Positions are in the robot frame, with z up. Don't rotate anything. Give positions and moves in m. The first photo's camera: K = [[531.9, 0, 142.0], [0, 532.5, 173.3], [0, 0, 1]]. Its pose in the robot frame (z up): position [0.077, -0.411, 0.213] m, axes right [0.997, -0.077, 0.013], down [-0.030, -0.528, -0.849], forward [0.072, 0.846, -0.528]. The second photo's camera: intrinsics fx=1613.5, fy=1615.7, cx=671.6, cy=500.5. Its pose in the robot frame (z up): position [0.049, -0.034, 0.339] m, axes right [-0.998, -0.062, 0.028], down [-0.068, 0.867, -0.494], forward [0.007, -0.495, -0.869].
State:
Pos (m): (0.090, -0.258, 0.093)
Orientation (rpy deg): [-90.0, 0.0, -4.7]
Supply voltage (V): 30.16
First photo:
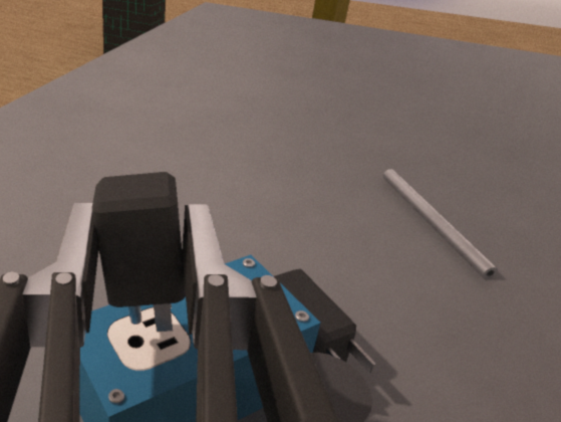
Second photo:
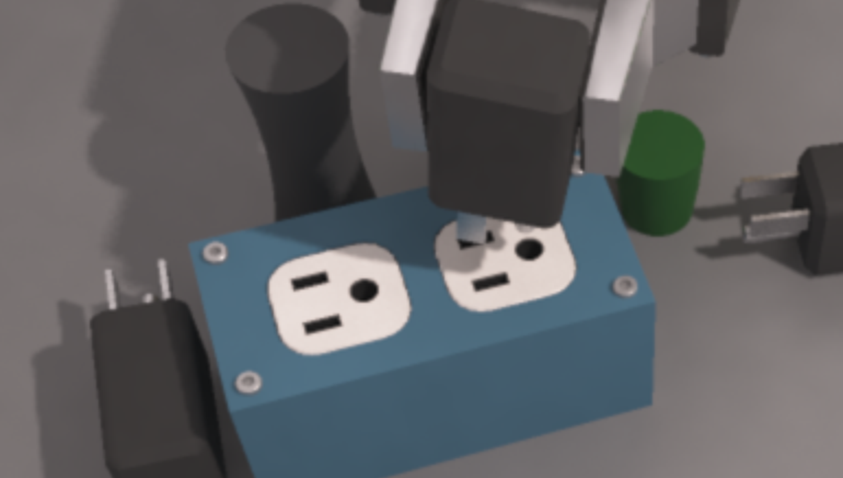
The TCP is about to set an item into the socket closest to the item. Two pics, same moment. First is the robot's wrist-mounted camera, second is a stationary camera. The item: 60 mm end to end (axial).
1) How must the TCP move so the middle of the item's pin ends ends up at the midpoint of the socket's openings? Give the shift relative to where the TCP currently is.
(-0.001, 0.001, -0.011)
